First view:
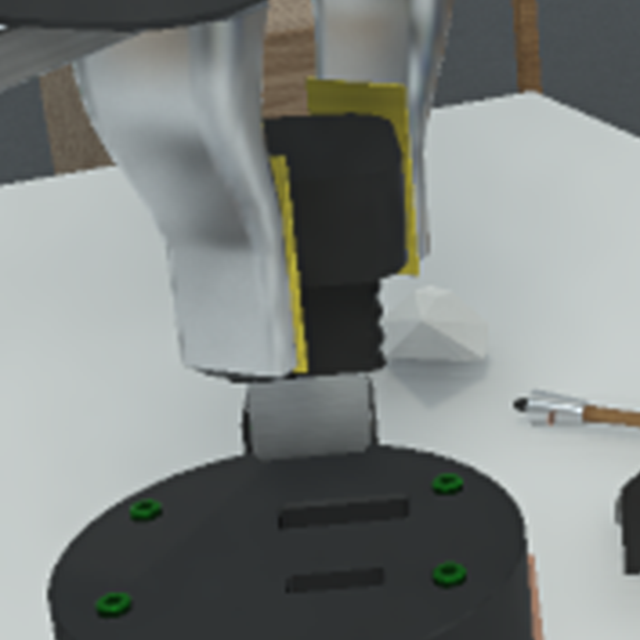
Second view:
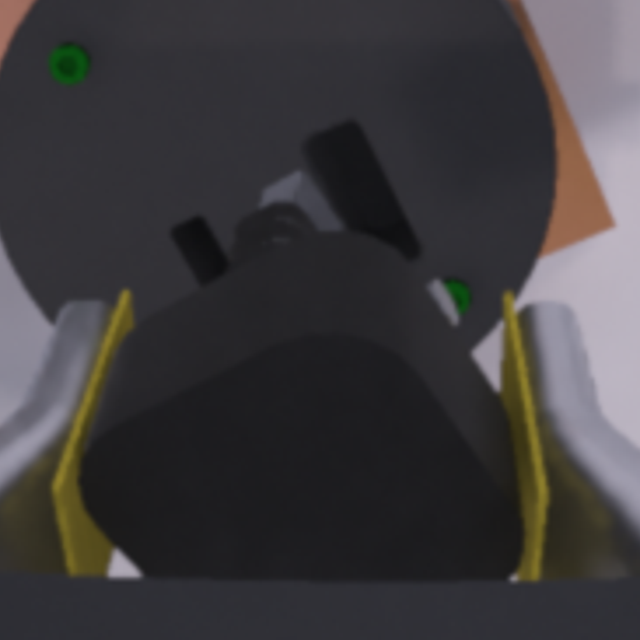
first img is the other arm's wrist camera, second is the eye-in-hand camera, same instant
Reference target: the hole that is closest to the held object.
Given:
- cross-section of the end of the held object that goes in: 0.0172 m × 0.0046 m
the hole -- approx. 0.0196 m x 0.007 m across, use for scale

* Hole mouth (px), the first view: (343, 510)
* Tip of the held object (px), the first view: (312, 449)
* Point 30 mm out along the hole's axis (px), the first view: (322, 327)
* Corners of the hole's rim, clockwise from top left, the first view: (280, 505), (408, 494), (407, 516), (276, 527)
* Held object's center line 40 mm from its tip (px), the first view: (293, 193)
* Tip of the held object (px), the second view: (325, 234)
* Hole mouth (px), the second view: (365, 201)
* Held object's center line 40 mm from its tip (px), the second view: (307, 467)
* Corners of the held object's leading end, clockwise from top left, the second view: (271, 188), (303, 170), (378, 277), (346, 294)
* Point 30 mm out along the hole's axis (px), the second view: (366, 326)
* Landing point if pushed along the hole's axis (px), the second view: (328, 190)
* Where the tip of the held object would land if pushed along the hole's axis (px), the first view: (321, 523)
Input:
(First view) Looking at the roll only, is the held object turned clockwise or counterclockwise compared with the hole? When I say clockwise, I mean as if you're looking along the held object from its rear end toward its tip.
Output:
Counterclockwise
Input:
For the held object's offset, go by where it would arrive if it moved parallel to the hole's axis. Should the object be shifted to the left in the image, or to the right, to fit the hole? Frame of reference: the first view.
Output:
It should be shifted to the right.
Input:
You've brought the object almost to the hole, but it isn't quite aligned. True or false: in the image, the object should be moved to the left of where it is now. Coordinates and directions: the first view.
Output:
False
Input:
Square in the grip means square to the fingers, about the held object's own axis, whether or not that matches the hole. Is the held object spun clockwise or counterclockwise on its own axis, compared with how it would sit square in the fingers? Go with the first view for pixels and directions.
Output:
Counterclockwise
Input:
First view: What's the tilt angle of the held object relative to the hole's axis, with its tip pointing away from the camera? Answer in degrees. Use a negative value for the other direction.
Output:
2
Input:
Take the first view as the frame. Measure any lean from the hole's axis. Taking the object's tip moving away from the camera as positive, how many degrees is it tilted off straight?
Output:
2°
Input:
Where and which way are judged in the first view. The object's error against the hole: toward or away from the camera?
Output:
Toward
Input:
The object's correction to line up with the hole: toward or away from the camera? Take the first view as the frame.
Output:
Away
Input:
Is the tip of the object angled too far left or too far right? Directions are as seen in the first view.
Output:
Too far left
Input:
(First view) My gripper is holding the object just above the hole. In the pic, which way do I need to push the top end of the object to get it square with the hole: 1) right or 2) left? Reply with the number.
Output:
2
